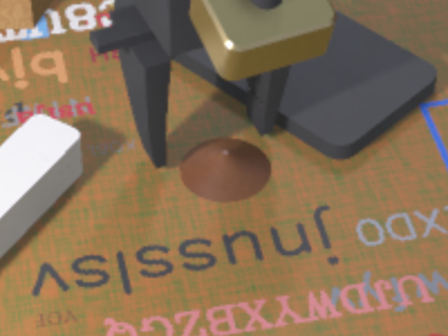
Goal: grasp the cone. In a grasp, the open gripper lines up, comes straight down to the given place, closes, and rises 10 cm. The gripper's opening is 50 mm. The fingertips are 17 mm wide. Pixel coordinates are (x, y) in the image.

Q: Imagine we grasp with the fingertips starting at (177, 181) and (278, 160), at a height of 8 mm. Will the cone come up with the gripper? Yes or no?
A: No
